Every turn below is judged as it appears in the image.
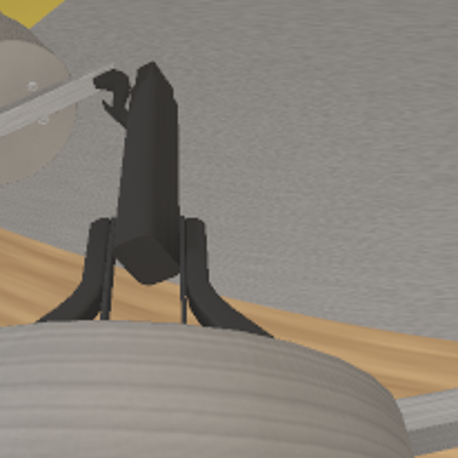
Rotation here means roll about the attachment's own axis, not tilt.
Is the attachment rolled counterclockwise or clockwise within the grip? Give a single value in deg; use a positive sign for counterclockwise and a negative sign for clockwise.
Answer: 30
